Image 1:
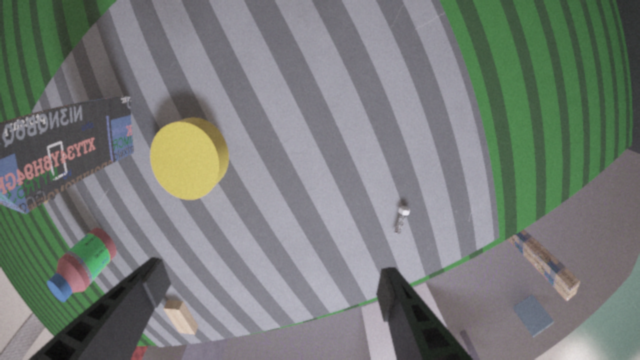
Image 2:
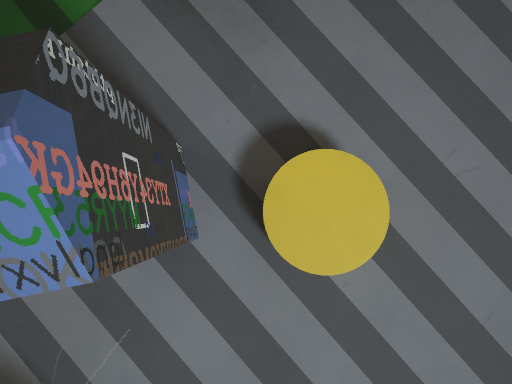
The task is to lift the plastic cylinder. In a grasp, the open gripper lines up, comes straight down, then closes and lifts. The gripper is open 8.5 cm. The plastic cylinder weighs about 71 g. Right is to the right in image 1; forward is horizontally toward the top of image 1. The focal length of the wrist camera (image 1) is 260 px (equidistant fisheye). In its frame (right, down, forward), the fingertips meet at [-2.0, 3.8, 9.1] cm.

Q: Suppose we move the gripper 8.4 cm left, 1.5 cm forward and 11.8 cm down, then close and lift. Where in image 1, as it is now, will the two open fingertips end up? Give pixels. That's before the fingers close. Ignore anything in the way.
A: [148, 160] and [236, 158]

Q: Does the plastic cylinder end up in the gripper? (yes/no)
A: yes
